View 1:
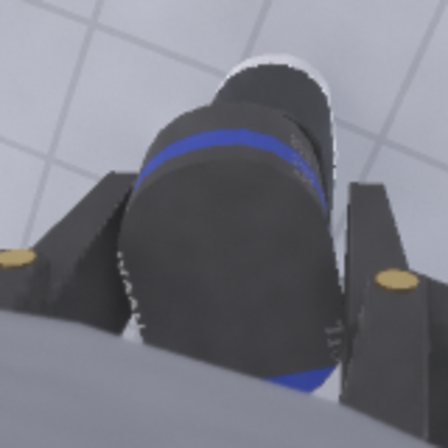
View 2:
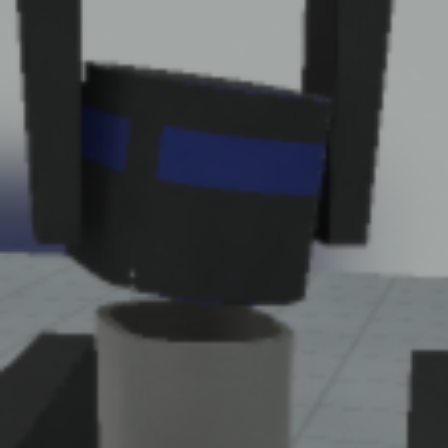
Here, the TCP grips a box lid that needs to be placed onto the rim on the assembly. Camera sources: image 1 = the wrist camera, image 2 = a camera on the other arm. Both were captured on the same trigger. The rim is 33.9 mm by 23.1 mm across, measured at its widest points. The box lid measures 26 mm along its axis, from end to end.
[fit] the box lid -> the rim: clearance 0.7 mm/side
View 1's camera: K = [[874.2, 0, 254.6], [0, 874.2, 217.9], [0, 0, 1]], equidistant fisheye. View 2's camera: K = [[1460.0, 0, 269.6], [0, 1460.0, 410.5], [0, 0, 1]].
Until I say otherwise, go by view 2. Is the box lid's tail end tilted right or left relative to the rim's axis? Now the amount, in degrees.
right, 6 degrees
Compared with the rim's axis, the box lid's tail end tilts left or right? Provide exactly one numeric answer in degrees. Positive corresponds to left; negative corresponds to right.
-6
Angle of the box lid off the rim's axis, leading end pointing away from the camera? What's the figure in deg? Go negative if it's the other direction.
1
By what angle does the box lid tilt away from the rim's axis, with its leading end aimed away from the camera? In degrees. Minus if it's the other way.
1
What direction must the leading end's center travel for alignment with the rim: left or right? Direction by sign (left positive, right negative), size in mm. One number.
-1
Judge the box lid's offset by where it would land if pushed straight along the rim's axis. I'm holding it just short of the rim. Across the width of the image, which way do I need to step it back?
To the right.
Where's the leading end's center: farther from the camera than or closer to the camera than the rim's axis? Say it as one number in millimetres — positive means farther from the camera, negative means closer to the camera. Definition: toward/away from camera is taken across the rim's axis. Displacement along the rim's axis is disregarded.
7
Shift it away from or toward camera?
Toward
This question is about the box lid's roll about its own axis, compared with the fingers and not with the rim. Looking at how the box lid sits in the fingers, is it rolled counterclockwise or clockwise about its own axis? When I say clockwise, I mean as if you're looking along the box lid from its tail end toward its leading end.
counterclockwise
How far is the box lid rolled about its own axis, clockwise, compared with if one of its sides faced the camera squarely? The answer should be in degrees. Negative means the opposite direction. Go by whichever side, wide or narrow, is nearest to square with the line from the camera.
-21
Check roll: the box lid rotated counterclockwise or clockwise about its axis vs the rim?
counterclockwise
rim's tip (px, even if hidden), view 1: [244, 246]
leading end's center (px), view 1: [238, 217]
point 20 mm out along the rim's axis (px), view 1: [229, 300]
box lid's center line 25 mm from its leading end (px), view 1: [234, 291]
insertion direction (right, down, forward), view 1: [0.11, -0.38, 0.92]
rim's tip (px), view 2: [192, 320]
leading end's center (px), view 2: [182, 274]
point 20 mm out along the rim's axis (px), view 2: [195, 168]
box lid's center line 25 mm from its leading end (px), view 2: [205, 89]
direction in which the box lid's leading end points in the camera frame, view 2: [-0.14, 0.96, 0.24]
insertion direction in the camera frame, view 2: [-0.03, 0.97, 0.24]
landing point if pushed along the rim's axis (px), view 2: [182, 310]
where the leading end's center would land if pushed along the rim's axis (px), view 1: [242, 206]
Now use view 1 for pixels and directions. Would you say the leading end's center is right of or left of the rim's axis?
left
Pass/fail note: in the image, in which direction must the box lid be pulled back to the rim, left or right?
Right
